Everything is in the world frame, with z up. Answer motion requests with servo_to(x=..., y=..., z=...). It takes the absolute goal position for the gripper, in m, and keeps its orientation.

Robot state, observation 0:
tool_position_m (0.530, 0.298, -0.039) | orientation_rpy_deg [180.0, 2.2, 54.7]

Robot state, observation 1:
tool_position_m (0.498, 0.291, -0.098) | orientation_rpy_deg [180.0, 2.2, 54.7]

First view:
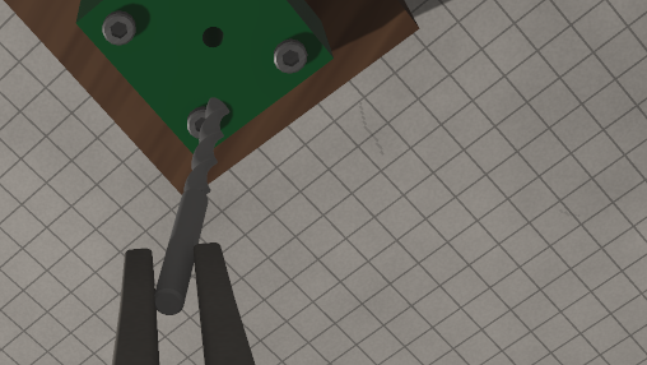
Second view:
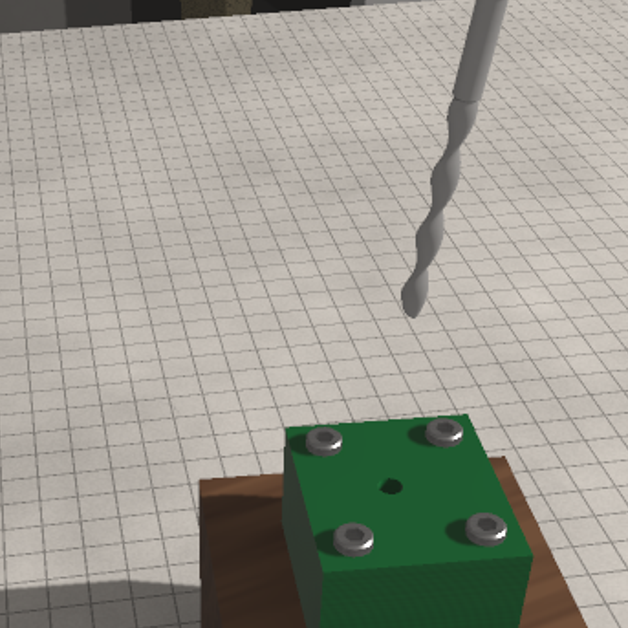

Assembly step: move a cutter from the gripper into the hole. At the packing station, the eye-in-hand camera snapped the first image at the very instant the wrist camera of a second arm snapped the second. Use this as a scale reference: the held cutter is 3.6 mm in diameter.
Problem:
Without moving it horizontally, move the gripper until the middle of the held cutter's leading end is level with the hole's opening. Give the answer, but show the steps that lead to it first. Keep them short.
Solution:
Now at (0.498, 0.291, -0.098)
Move by (0.000, 0.000, -0.032)
x: 0.498 + 0.000 = 0.498
y: 0.291 + 0.000 = 0.291
z: -0.098 - 0.032 = -0.130
So: servo_to(x=0.498, y=0.291, z=-0.130)

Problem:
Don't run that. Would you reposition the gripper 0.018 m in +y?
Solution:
servo_to(x=0.498, y=0.309, z=-0.098)

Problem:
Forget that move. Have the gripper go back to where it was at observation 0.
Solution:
servo_to(x=0.530, y=0.298, z=-0.039)
